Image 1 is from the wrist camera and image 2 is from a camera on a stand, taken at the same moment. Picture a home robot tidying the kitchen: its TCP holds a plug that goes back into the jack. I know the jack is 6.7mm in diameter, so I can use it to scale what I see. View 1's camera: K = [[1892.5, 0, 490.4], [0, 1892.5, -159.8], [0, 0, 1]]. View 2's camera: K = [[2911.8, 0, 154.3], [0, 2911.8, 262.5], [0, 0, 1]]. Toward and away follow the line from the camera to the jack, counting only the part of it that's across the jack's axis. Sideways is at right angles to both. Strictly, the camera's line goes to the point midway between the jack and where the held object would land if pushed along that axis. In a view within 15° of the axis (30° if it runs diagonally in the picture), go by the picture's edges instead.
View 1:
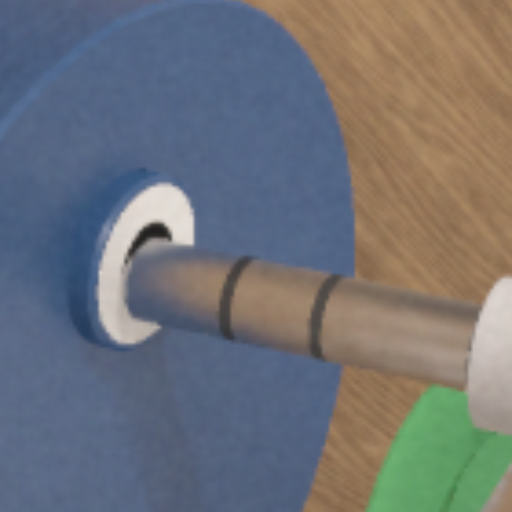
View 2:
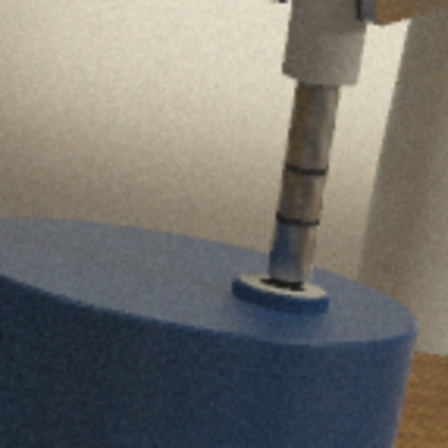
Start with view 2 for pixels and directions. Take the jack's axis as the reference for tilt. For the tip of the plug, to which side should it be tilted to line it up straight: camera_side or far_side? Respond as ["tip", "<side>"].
["tip", "camera_side"]
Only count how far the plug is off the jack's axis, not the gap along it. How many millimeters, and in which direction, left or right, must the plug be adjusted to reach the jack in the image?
1 mm, left
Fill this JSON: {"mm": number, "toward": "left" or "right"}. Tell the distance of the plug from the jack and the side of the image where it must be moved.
{"mm": 1, "toward": "left"}
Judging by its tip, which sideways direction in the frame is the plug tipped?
Right
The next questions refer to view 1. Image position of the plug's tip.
[136, 276]
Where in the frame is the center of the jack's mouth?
[147, 263]
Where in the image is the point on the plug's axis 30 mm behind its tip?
[494, 352]
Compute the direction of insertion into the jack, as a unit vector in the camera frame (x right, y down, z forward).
[-0.89, -0.13, 0.43]
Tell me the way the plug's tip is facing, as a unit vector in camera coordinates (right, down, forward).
[-0.93, -0.10, 0.35]
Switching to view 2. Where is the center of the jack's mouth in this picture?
[282, 285]
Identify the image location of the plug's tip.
[287, 281]
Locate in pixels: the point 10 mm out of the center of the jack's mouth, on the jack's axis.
[295, 217]
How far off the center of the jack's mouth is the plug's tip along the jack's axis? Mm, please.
0 mm
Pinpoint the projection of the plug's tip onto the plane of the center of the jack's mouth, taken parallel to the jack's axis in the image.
[287, 283]
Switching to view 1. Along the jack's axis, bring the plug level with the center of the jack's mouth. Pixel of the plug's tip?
[133, 275]
